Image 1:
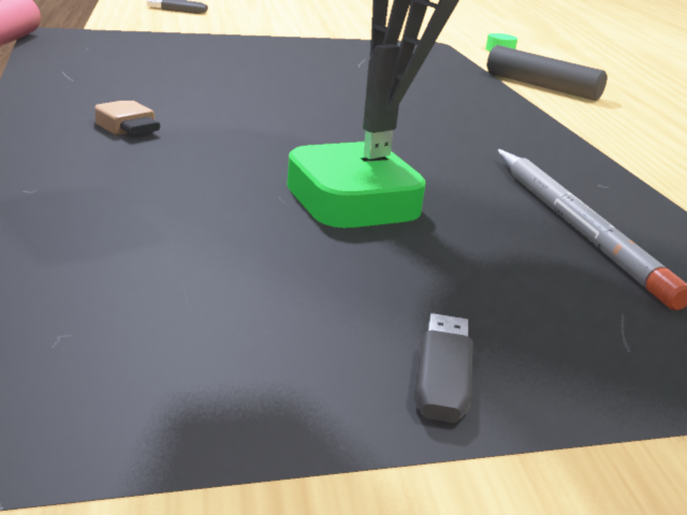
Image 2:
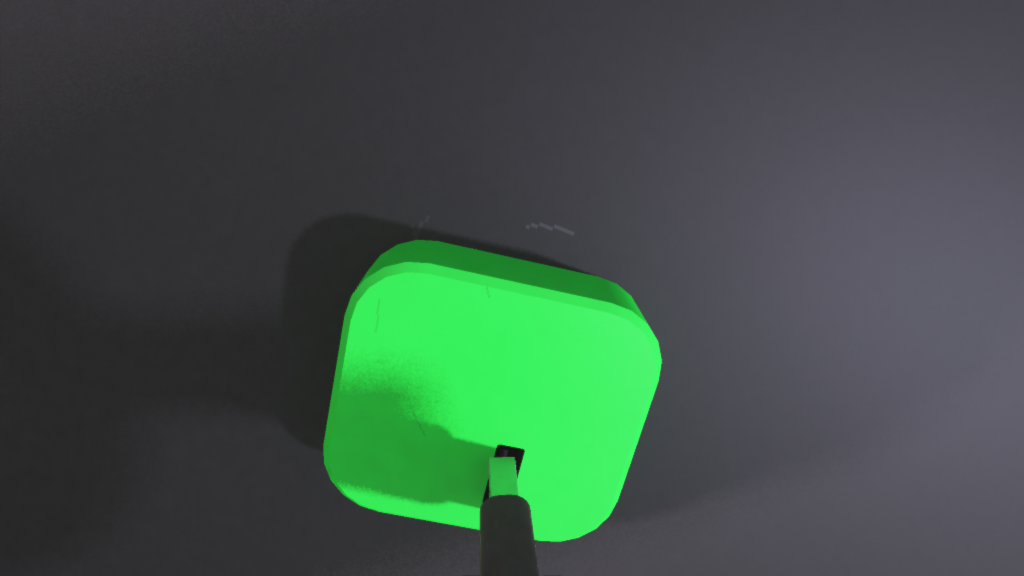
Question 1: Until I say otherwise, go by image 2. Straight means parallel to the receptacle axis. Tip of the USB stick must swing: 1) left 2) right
2
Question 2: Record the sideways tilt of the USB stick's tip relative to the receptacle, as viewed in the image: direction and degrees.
Left, 2.2°
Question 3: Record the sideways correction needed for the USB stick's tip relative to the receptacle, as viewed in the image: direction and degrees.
Right, 2.2°
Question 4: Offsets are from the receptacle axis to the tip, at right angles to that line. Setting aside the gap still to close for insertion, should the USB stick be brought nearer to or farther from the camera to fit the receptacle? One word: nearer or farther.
nearer
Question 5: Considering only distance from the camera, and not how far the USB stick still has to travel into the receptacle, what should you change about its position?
Move it closer to the camera
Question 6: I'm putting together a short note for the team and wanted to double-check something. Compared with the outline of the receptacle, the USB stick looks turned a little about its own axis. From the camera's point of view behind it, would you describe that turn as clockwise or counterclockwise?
Counterclockwise
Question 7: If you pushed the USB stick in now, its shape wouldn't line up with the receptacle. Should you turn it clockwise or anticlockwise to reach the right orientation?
Turn it clockwise.
